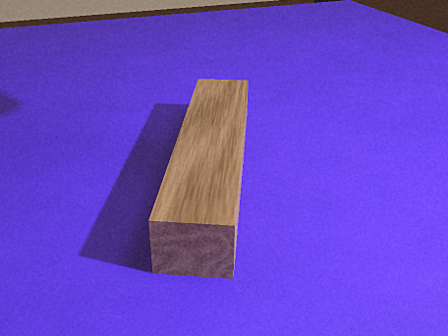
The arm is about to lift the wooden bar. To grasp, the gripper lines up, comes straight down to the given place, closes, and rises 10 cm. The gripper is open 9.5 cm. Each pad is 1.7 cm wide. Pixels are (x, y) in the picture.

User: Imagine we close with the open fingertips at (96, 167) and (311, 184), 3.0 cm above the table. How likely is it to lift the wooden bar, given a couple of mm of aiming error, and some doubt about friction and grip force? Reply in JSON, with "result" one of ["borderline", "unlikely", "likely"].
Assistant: {"result": "unlikely"}
